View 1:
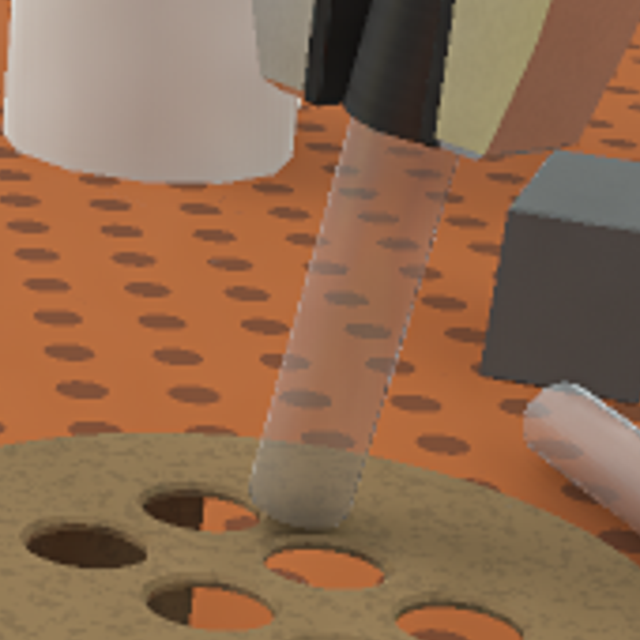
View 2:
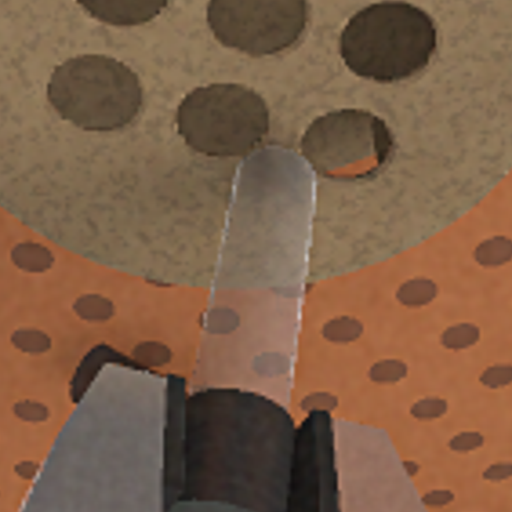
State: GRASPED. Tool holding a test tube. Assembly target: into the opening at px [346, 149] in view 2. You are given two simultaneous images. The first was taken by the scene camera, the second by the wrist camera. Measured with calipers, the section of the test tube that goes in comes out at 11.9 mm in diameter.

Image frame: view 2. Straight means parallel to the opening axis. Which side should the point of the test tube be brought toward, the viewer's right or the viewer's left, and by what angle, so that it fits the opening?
The viewer's left, 8°

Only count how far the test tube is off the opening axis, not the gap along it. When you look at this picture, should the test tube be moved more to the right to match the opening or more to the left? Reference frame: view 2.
right

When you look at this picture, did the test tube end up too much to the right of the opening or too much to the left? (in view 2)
left

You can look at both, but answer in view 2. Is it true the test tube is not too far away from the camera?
No

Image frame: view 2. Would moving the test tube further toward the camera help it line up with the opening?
Yes
